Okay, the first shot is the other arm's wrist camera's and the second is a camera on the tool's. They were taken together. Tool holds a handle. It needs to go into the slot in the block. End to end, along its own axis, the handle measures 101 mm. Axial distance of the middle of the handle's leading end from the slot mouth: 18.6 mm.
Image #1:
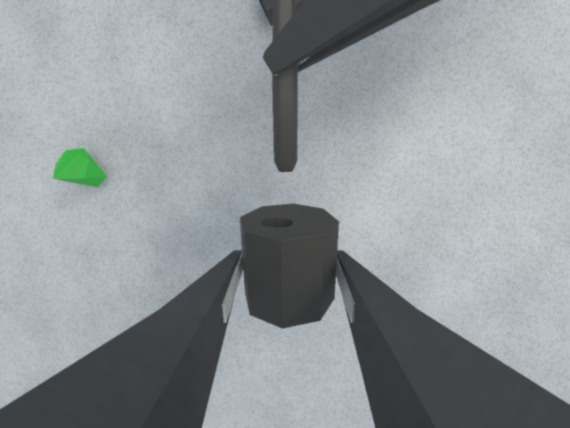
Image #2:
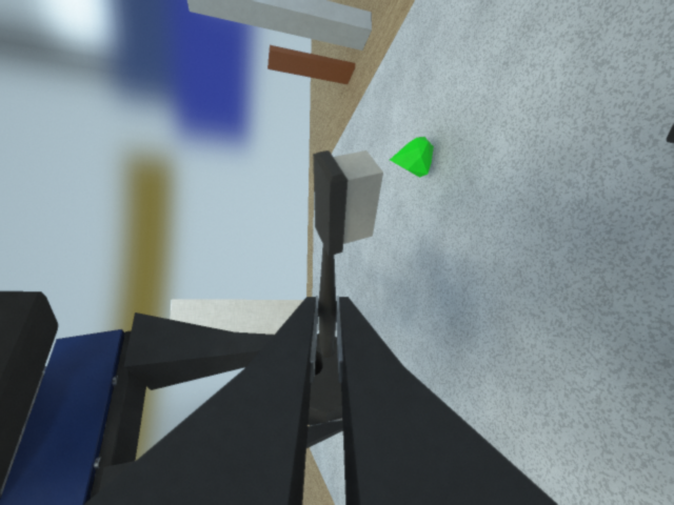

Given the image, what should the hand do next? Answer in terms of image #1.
Turn the handle 16 degrees clockwise, as seen from its back end. Move the handle 4 mm to the left and 6 mm toward the viewer. Then guide it straight in.
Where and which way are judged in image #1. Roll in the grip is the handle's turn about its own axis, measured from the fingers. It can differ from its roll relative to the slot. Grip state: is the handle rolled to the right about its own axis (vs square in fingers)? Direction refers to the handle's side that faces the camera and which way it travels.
Yes
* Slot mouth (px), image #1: (277, 222)
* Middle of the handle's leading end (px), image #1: (285, 171)
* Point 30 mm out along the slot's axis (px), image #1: (275, 142)
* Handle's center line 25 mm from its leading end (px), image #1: (285, 101)
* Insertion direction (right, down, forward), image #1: [0.01, 0.95, 0.33]
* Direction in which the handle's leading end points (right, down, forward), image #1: [0.01, 0.95, 0.33]
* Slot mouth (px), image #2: (313, 362)
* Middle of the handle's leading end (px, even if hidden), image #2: (326, 351)
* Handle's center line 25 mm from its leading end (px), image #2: (327, 326)
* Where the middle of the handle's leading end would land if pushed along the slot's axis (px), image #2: (326, 366)
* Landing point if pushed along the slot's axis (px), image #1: (286, 216)
